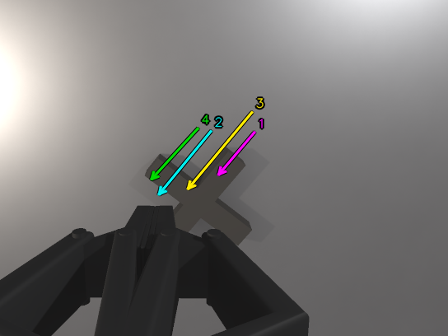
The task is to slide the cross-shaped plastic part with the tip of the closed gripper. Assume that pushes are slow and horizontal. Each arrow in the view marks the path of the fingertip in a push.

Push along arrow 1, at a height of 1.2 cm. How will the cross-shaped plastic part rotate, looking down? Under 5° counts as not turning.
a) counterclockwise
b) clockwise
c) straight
c
